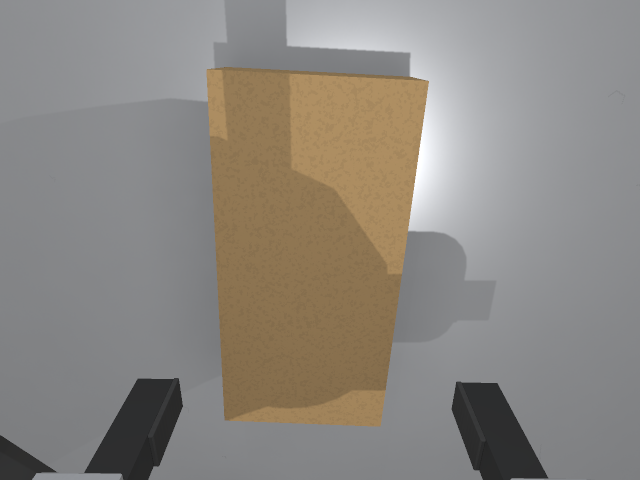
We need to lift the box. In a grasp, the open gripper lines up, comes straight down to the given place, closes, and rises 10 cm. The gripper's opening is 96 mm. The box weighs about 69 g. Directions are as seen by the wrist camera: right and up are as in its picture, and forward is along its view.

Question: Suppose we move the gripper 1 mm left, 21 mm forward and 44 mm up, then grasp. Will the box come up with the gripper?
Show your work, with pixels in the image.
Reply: Open fingertips: [195, 263] and [434, 266]
Their height above the table: 12 mm
Way in: clear.
The fingers overlap it by 17 mm from their tips.
Width at the pads: 66 mm
Once gripped, the pads press on it head-on.
Weight: about 69 g
Center of mass: [310, 261], 3 mm horizontally from the middle of where it's gripped
The pads can hold that.
Answer: Yes.

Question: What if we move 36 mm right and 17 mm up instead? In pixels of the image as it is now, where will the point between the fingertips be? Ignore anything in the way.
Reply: [418, 344]
